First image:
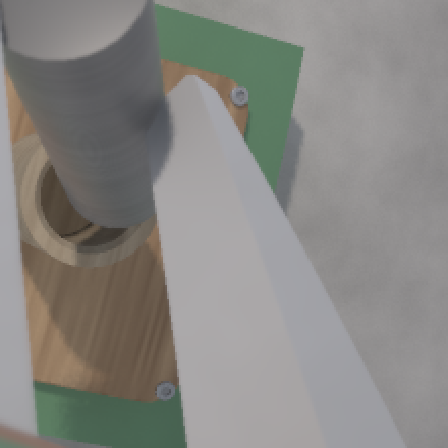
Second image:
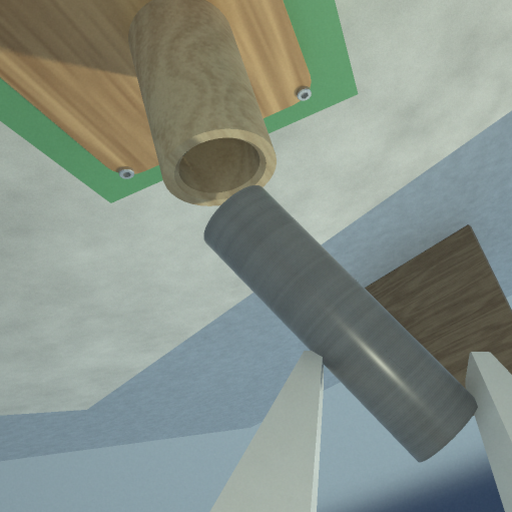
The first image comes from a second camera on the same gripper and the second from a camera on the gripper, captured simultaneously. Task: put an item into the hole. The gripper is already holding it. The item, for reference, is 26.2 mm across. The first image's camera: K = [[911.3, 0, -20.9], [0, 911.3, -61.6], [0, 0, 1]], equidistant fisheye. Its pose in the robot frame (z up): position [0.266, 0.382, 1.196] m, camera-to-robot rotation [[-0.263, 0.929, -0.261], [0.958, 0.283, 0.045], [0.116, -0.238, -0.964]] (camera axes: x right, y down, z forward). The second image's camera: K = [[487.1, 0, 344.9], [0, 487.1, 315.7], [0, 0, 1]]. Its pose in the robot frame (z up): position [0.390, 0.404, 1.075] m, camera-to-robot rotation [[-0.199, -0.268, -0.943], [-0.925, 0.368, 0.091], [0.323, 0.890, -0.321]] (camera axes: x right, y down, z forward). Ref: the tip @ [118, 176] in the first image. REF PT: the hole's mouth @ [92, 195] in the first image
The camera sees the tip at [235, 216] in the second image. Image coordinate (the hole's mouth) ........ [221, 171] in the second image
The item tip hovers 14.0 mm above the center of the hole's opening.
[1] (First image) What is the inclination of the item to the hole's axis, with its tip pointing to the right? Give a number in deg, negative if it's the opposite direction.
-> +19
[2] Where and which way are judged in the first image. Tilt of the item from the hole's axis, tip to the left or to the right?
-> Right
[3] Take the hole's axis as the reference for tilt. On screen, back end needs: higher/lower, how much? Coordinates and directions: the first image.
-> Lower, 18°
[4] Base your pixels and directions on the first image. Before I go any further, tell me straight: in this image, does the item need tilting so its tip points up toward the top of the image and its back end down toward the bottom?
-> Yes
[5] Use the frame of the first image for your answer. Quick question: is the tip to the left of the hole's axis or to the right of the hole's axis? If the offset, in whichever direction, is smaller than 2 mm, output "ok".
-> Right
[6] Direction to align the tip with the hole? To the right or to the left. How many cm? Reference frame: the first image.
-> 0.3 cm left
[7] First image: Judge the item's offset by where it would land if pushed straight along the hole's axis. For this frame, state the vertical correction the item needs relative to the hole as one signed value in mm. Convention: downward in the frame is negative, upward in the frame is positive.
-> -5 mm
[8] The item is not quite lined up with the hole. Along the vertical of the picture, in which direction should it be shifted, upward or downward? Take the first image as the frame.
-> Downward
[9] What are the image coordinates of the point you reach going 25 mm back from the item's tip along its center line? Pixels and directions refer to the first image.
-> [108, 142]
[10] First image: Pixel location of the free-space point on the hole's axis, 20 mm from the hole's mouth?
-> [113, 198]
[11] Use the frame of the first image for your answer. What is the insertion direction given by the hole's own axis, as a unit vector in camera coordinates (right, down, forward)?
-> [-0.12, 0.24, 0.96]
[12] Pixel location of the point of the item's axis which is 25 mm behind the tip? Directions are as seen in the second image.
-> [287, 268]
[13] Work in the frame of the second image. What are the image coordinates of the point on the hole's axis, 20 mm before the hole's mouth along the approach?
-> [237, 221]
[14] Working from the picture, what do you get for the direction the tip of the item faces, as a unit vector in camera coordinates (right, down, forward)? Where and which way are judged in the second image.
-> [-0.70, -0.71, 0.12]
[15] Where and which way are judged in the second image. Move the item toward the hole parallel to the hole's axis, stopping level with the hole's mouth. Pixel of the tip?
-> [225, 182]
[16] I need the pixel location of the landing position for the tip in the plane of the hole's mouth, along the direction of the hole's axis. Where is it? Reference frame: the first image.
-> [104, 175]
